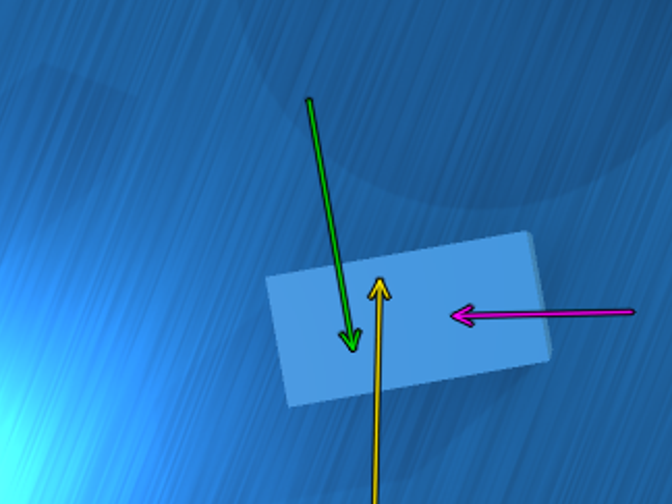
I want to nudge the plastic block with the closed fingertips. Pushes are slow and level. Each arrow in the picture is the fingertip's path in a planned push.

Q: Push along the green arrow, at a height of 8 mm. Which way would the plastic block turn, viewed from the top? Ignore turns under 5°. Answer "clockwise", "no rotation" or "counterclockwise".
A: counterclockwise
